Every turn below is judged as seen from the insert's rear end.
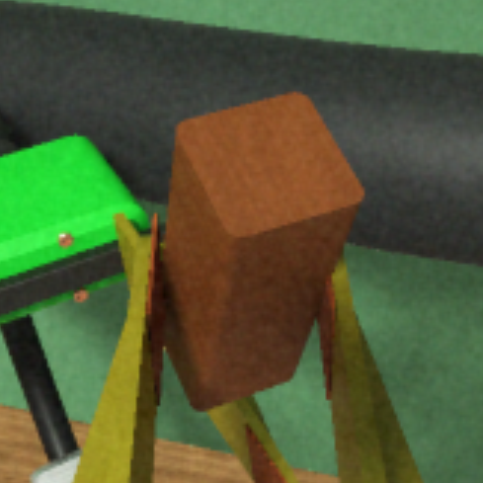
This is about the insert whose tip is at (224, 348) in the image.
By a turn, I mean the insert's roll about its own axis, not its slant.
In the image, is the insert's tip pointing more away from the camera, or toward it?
Away

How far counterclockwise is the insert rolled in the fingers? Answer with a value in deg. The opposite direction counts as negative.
22
